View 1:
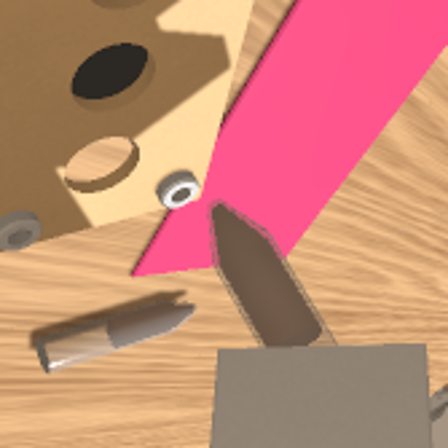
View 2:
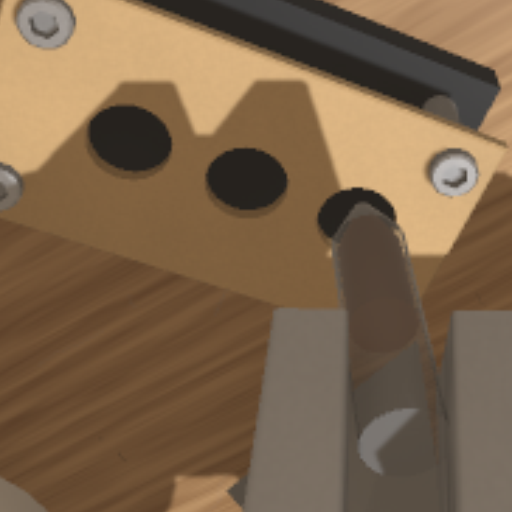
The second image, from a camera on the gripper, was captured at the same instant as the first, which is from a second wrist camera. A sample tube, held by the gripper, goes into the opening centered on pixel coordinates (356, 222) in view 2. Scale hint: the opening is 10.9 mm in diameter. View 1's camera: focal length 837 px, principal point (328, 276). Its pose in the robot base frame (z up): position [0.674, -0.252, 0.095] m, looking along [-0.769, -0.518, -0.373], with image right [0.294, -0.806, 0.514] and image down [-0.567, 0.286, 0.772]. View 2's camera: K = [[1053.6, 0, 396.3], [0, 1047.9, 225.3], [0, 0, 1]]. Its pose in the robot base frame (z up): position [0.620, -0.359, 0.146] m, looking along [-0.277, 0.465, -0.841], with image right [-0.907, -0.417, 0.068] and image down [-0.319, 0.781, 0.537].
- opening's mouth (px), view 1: (103, 165)
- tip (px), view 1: (214, 203)
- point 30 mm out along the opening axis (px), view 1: (203, 341)
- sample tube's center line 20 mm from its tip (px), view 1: (287, 327)
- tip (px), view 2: (362, 210)
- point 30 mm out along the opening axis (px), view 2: (366, 363)
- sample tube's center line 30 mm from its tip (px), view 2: (393, 375)
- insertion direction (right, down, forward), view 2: [-0.07, -0.54, 0.84]
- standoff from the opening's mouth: 13 mm
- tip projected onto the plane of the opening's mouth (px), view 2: (358, 156)
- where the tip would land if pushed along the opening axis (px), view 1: (169, 132)
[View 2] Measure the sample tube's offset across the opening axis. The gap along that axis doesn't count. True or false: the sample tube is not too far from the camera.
True
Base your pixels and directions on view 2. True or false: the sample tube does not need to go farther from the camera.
False
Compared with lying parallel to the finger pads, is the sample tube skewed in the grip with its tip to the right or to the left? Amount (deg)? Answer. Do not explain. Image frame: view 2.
left, 7°
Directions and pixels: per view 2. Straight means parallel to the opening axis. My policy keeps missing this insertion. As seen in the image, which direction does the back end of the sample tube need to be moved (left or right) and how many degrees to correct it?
Left, 3 degrees
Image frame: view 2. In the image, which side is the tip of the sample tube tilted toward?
Left
